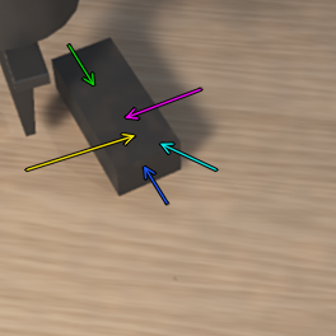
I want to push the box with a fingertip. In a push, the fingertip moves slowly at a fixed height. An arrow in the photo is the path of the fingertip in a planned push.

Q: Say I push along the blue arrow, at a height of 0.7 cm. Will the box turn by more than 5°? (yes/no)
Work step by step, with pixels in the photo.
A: The push goes from (167, 203) to (144, 167).
In the photo, it goes mostly up.
The center of mass is at (114, 113). Projected to the push's height, it's at (115, 118).
The push's line passes through the center of mass.
Pushing up, through the center of mass, slides it with almost no turn.
Answer: no
